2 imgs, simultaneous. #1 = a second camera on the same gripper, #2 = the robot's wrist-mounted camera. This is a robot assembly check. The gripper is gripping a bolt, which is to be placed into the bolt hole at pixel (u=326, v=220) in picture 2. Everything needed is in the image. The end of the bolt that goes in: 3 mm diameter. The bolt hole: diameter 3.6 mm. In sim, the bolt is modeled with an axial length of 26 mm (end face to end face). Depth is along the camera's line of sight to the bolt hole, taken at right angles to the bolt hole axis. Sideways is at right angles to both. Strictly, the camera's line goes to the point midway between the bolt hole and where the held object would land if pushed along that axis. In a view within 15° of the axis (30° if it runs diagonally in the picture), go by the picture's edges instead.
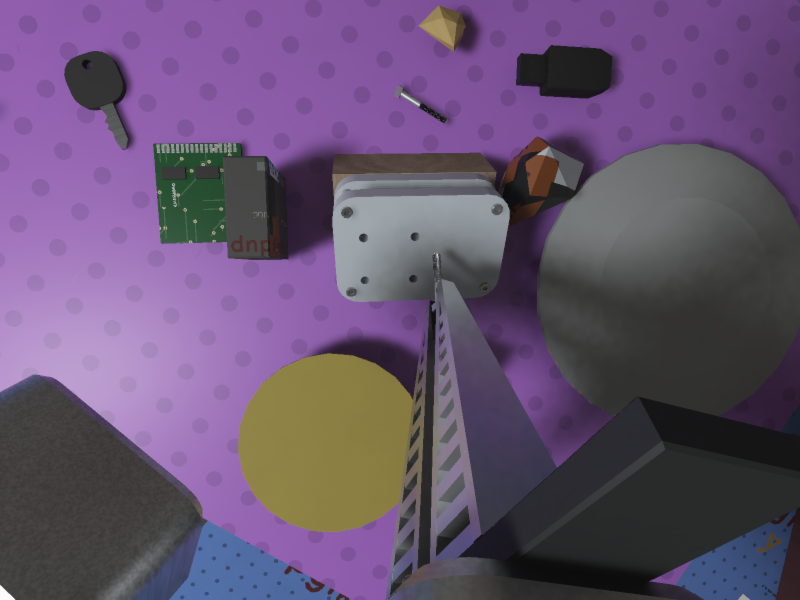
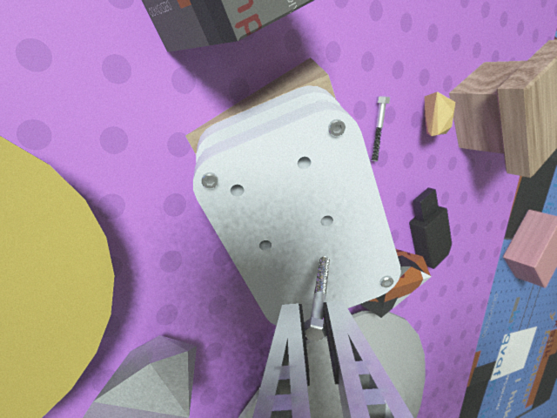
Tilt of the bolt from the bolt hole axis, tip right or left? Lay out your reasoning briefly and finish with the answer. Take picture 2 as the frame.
Tip at (324, 260)
20 mm back along its center line: (317, 314)
If it were straight, that would be at (344, 312)
The difference has a component of 25.5 px left
At about 4.27 px/mm, that's 25.5 / 4.27 = 6.0 mm
Its back end leans asin(6.0 / 20) = 17° that way, so its tip points right
Answer: right
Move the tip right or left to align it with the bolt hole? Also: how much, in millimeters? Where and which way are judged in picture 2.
right, 4.6 mm
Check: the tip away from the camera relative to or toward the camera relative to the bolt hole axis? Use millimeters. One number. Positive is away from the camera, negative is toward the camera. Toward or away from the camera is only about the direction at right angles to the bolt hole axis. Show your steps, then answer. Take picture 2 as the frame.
Picture 2: tip at (324, 260), bolt hole at (326, 220)
Picture 1: tip at (436, 255), bolt hole at (415, 236)
Let g be the gap along the axis, d the offset away from picture 2's camera, and s the offset to the right in picture 2
s ≈ -4.6 mm
In picture 2 it looks 9.7 mm out along the axis: 0.58 g + 0.82 d + 0.03 s = 9.7
In picture 1 it looks 5.8 mm across the axis (right is positive): 0.96 d + 0.28 s = 5.8
Solving: g = 6.5 mm, d = 7.4 mm
Answer: +7.4
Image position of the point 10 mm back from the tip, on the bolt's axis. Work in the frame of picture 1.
(437, 275)
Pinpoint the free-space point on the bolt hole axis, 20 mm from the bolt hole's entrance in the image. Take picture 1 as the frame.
(422, 263)
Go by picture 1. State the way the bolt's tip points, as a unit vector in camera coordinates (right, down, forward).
[0.01, -0.79, 0.61]
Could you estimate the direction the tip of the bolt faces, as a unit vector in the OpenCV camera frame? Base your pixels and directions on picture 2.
[0.18, -0.52, 0.84]
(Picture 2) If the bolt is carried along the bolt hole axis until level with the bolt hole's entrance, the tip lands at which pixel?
(319, 246)
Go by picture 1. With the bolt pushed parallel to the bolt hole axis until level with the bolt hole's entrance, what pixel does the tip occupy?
(433, 247)
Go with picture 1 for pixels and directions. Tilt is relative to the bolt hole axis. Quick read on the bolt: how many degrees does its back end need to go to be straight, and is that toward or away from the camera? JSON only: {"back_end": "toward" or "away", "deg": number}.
{"back_end": "toward", "deg": 15}
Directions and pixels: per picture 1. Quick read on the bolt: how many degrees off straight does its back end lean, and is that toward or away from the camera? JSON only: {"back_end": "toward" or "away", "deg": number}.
{"back_end": "away", "deg": 15}
